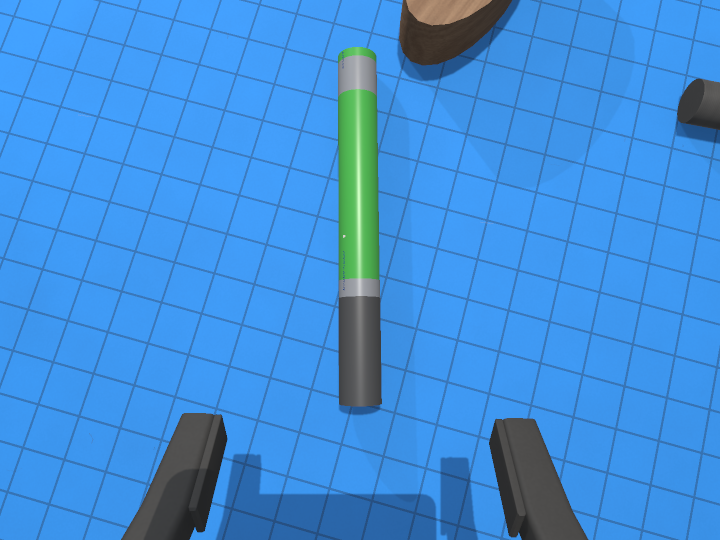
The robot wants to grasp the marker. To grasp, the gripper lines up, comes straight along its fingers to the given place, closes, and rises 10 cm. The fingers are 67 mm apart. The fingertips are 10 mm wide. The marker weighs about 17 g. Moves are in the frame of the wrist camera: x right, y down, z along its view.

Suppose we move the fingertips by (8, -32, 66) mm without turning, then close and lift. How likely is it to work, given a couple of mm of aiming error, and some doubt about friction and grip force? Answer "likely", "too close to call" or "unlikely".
too close to call

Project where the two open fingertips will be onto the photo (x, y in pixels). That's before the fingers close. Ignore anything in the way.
(292, 288) and (468, 291)

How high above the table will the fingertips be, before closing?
13 mm

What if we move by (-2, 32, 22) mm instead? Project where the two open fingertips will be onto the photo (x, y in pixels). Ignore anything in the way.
(236, 511) and (464, 515)

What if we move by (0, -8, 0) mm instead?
(225, 394) and (491, 398)

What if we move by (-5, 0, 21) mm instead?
(227, 404) and (456, 407)
